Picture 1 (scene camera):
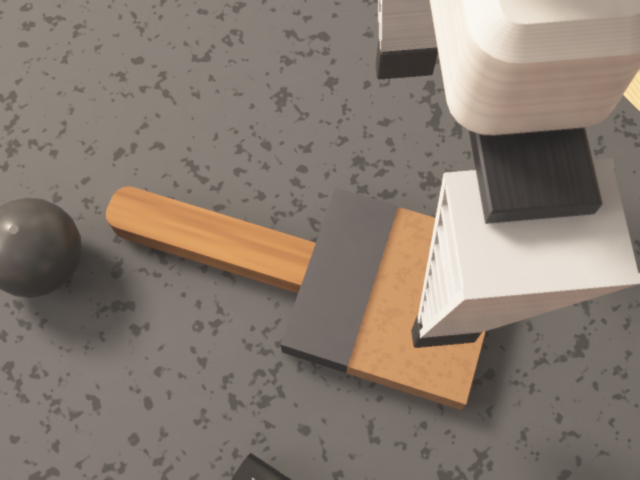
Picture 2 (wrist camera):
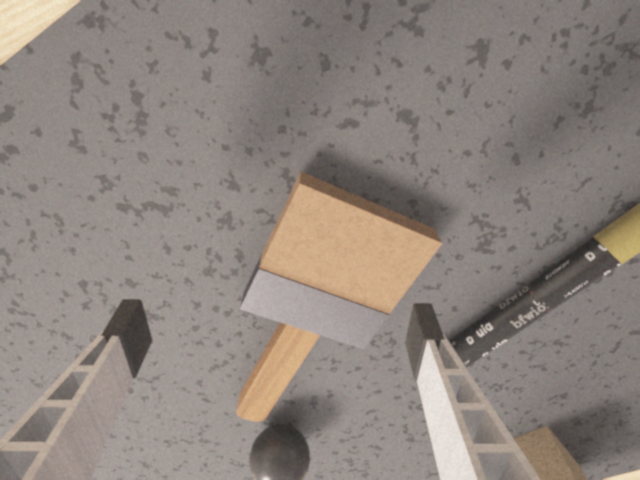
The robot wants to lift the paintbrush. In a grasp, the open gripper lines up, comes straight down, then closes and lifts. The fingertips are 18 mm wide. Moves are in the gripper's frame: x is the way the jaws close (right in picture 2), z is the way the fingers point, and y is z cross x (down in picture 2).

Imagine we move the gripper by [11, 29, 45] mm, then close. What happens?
It's held firmly, and lifts cleanly.

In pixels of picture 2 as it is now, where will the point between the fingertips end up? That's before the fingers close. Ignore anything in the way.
[310, 300]

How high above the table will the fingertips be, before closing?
5 mm

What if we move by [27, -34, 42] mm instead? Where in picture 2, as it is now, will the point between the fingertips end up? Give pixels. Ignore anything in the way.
[352, 188]

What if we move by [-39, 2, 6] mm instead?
[175, 312]

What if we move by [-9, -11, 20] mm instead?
[259, 264]

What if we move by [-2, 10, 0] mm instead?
[273, 341]
